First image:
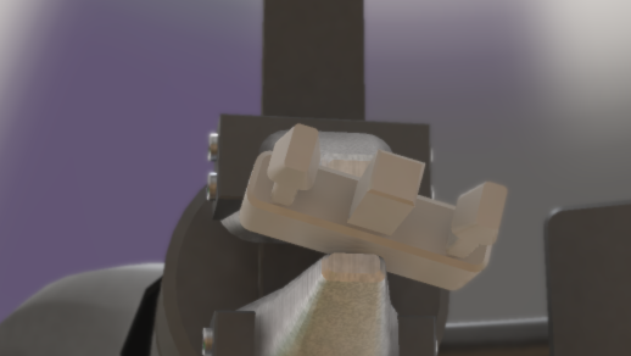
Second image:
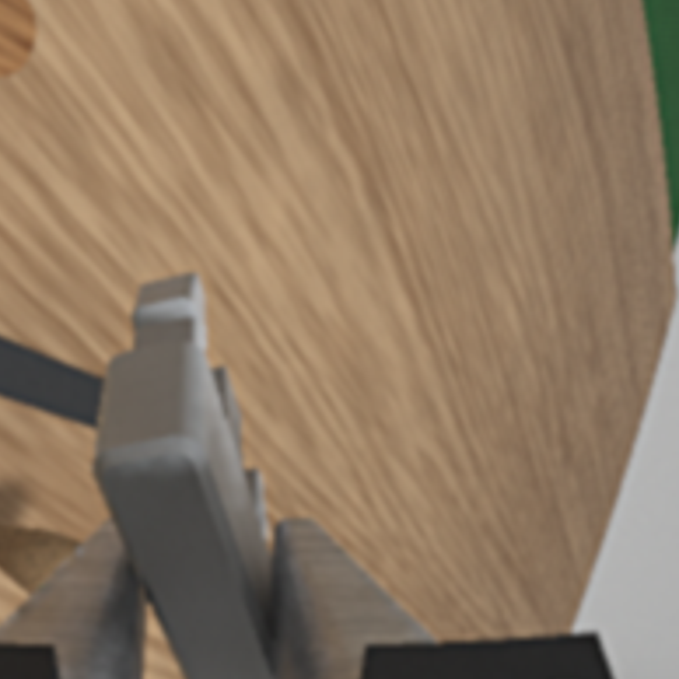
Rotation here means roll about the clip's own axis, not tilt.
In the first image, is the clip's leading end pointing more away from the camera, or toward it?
Toward
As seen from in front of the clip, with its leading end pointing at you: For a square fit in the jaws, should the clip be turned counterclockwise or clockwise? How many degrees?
Counterclockwise, 15 degrees
